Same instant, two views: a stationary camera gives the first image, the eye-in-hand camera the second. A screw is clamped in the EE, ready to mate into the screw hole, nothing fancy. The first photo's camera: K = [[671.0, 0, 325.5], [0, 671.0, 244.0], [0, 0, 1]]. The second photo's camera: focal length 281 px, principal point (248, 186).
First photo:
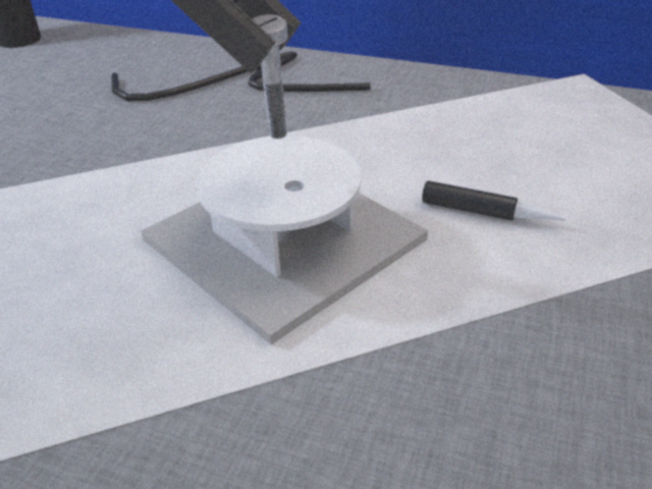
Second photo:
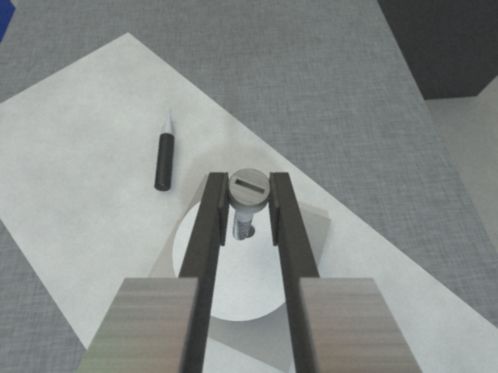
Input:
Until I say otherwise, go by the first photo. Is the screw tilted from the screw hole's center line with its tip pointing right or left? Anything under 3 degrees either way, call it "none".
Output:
none

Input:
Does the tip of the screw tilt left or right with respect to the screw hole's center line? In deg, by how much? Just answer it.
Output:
right, 1 degree

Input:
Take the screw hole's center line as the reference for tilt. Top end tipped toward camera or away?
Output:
toward

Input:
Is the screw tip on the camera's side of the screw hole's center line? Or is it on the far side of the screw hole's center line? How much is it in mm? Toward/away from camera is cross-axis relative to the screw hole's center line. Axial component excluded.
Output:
far side, 9.0 mm
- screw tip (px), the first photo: (278, 134)
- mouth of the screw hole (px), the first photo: (294, 185)
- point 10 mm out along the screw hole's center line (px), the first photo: (293, 170)
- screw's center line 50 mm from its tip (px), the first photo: (269, 49)
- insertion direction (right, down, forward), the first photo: [0.02, 0.78, 0.62]
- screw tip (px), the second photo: (240, 233)
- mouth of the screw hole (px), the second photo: (247, 230)
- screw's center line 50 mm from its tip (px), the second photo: (247, 200)
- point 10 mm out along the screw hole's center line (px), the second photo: (247, 226)
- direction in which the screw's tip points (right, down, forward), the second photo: [-0.09, 0.46, 0.89]
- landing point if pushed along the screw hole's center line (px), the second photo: (241, 244)
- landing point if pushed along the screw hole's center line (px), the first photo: (281, 178)
